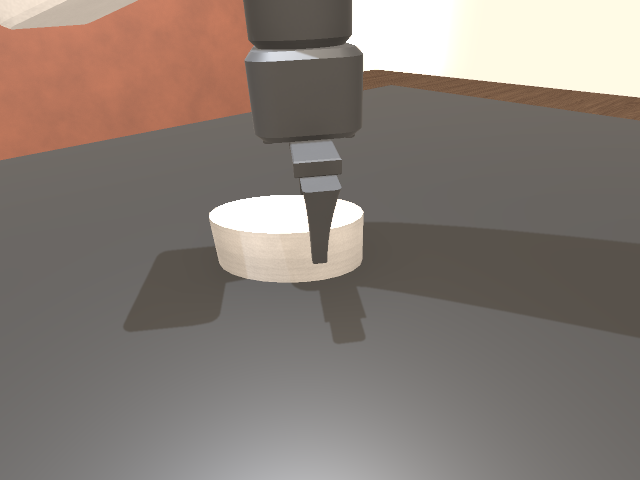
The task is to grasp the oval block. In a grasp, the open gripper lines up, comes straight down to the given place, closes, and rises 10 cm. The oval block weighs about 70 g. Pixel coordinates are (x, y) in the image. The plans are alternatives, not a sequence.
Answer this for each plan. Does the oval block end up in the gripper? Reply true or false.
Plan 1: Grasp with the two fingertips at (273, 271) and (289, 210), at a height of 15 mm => true
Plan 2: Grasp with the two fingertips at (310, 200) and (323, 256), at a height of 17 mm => true
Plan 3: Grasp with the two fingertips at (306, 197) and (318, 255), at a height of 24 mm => true
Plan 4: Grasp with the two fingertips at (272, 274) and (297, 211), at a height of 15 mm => true
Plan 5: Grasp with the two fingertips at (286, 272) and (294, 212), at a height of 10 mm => true
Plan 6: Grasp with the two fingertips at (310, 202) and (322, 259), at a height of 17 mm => true
